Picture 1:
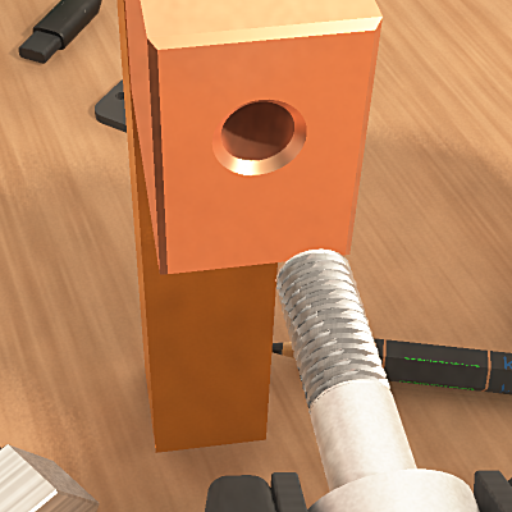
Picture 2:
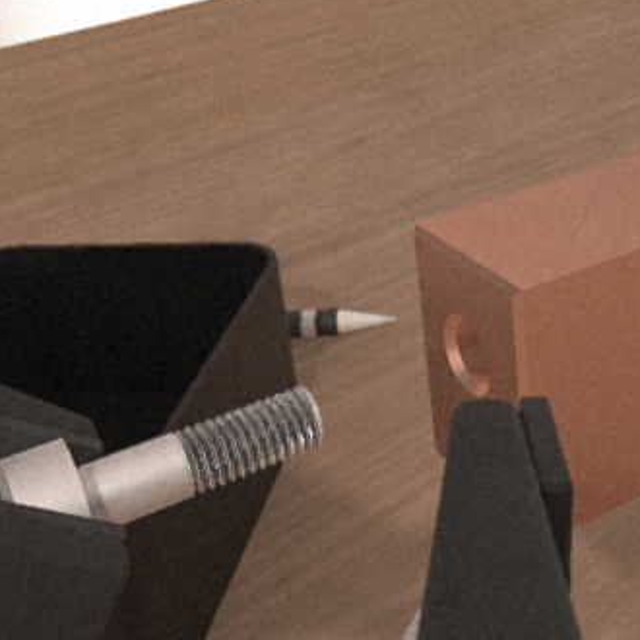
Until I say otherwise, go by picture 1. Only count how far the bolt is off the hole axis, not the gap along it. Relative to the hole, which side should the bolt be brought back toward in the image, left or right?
Left
